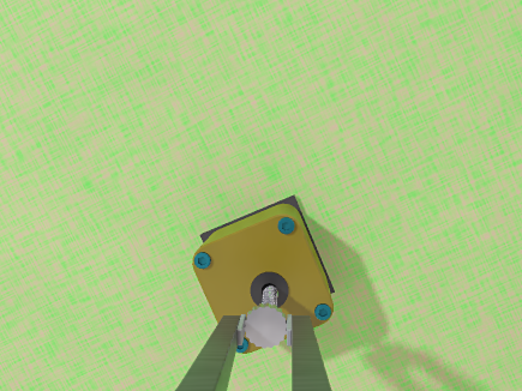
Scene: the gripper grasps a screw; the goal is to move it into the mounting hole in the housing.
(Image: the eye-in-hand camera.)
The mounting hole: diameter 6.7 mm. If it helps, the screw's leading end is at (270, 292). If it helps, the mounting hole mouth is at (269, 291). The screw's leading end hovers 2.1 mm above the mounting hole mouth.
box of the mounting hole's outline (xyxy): [261, 283, 277, 298]
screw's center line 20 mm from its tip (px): (268, 306)
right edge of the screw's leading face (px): (277, 293)
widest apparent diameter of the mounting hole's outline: 16 px
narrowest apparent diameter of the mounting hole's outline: 16 px
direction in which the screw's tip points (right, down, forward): [0.04, -0.14, 0.99]
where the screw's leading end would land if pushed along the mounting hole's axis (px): (270, 291)
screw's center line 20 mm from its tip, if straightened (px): (268, 306)
